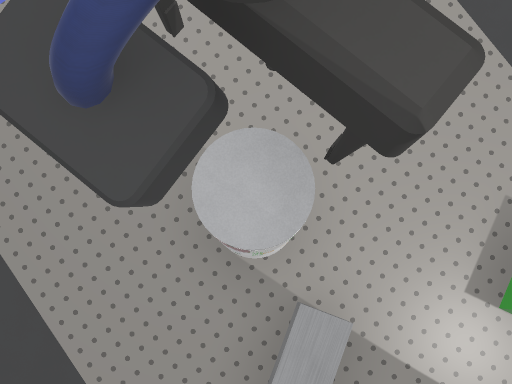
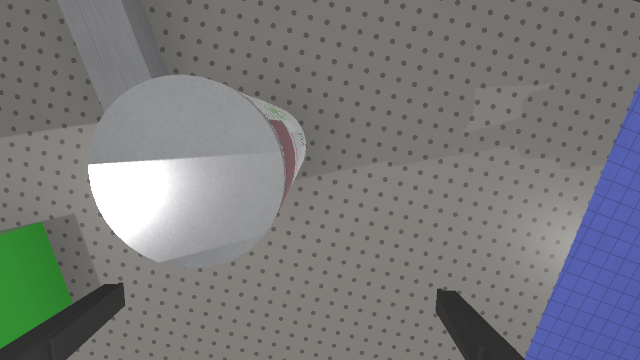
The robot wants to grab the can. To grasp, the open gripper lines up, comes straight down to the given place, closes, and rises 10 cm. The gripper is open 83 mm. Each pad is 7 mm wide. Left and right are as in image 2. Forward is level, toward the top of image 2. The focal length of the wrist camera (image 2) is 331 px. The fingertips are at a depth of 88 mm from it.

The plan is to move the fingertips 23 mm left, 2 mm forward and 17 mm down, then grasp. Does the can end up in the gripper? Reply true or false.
false

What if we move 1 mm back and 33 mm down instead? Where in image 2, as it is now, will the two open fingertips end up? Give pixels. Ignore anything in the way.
(177, 251) and (404, 255)

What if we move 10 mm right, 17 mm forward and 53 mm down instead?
(219, 192) and (418, 195)

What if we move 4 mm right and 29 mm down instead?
(184, 252) and (418, 256)
